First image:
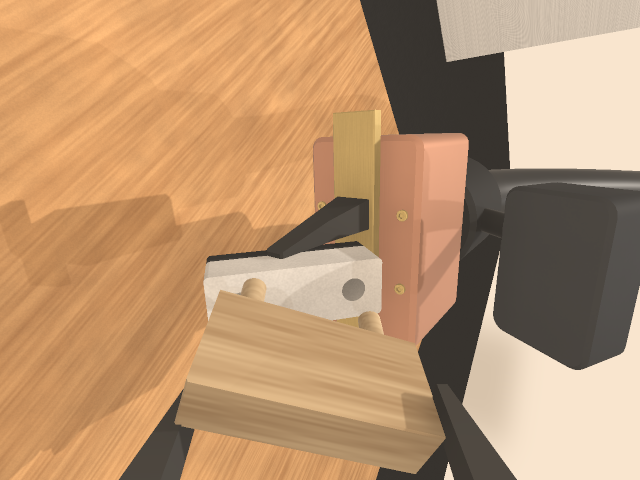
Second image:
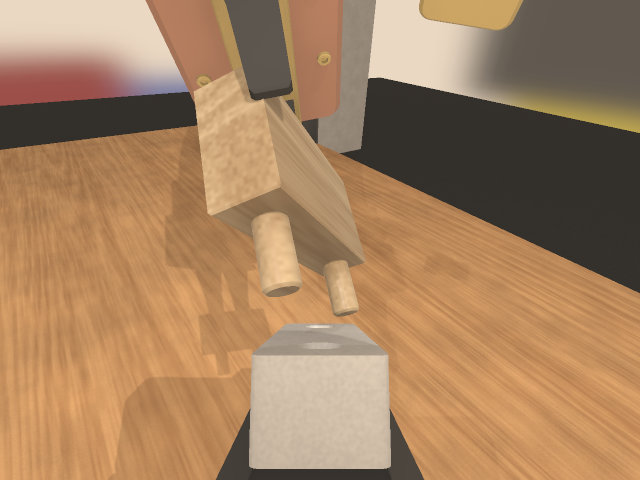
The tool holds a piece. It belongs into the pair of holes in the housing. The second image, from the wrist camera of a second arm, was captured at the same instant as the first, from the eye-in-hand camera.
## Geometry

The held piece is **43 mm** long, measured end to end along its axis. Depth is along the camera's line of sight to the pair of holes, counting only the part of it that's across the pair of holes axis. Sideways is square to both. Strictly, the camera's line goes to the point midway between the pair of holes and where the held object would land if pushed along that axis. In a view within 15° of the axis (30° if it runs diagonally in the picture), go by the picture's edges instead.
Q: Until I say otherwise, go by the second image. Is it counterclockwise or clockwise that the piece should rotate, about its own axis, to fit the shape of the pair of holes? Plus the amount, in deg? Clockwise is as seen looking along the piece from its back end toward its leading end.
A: counterclockwise, 20°

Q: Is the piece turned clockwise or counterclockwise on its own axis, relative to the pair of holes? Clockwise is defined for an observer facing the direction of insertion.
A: clockwise

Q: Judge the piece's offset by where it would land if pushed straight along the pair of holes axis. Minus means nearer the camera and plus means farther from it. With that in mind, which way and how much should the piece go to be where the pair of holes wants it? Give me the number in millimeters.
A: +3 mm

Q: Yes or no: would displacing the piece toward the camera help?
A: No

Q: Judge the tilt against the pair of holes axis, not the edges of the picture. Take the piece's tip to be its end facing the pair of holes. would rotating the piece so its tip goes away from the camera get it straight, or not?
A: yes

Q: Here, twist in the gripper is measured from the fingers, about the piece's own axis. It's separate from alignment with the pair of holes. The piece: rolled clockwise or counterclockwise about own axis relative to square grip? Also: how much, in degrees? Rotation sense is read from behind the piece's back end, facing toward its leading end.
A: clockwise, 20°

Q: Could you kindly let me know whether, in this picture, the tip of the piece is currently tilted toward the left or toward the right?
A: The tip is tilted toward the right.

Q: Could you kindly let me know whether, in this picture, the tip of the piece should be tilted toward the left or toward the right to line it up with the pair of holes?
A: The tip should be tilted toward the left.
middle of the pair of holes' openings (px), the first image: (299, 297)
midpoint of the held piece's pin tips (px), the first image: (313, 303)
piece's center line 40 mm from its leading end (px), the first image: (313, 418)
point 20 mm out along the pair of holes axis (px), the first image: (313, 326)
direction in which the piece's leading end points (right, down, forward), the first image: [-0.01, -0.48, 0.88]
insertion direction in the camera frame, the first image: [-0.25, -0.26, 0.93]
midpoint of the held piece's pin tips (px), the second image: (321, 305)
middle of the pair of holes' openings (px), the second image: (320, 334)
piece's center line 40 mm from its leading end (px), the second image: (288, 156)
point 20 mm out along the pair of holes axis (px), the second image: (320, 246)
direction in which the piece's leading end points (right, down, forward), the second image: [0.22, 0.90, -0.37]
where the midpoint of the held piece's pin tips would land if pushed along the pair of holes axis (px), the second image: (321, 335)
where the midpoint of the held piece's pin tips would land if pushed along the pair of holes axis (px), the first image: (308, 294)

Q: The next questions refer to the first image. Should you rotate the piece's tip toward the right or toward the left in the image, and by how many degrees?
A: Toward the left, 17°

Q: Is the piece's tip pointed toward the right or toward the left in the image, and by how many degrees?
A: Toward the right, 17°
